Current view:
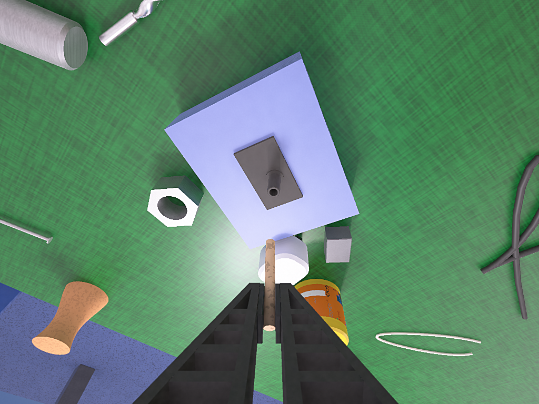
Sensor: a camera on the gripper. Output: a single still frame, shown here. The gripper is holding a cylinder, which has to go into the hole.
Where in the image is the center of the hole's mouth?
(273, 192)

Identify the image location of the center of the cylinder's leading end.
(270, 241)

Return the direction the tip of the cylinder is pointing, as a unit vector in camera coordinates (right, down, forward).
[0.00, -0.65, 0.76]

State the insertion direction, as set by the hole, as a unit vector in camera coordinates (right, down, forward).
[0.04, -0.58, 0.81]

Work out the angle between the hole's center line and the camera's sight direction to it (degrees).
33°

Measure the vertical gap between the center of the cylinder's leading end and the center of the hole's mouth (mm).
43.6 mm

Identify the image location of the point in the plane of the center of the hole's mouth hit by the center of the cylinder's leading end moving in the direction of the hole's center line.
(273, 195)

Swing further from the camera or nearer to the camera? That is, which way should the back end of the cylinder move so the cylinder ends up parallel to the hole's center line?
nearer

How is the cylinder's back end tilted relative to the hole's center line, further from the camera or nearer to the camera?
further

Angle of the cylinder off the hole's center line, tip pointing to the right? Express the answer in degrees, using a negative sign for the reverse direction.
-3

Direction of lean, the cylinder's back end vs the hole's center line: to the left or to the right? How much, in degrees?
right, 3°

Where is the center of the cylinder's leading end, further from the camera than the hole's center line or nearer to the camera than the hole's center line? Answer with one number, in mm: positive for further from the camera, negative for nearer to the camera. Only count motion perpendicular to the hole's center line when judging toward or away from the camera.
2.4

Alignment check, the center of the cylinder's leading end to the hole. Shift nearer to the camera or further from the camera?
nearer
